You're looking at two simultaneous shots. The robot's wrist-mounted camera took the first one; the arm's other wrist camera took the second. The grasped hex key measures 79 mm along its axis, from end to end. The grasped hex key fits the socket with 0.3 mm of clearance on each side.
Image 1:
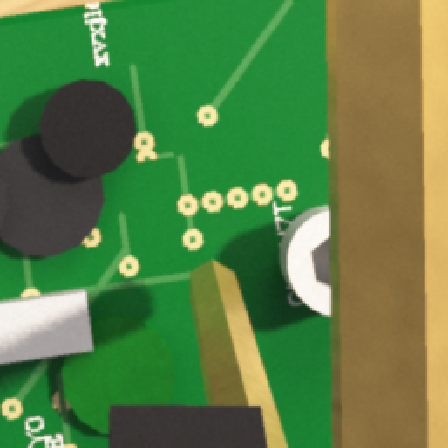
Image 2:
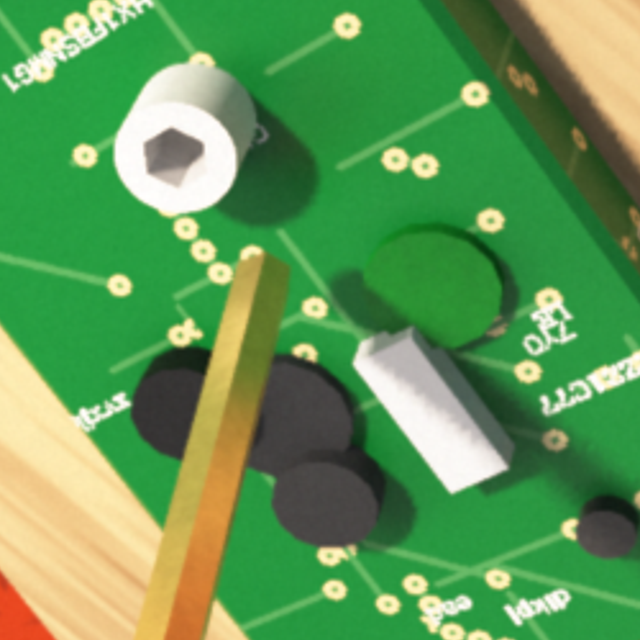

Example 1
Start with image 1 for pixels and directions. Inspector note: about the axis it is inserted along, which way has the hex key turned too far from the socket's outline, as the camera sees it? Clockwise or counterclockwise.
clockwise
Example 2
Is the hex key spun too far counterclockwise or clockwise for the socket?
Clockwise
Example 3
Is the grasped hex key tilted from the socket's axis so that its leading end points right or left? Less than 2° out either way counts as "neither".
neither
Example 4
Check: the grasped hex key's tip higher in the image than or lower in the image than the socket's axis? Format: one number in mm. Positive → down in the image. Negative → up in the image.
1
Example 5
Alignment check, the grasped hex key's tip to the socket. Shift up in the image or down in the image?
up
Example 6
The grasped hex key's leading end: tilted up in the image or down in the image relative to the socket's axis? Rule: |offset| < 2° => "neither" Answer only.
up
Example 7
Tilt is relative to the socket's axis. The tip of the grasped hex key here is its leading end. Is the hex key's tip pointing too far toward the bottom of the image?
No
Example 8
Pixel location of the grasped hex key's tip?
[212, 284]
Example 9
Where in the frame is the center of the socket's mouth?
[339, 263]
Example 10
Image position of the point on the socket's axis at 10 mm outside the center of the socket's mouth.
[363, 279]
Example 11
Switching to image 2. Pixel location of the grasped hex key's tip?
[263, 275]
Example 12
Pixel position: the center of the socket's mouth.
[174, 158]
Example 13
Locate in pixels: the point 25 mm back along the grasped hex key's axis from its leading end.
[194, 543]
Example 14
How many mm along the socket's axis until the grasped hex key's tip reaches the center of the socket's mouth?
0 mm
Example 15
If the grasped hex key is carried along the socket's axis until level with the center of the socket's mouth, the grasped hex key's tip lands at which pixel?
[265, 272]
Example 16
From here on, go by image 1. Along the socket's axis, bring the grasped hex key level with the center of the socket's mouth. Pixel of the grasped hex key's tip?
[211, 284]
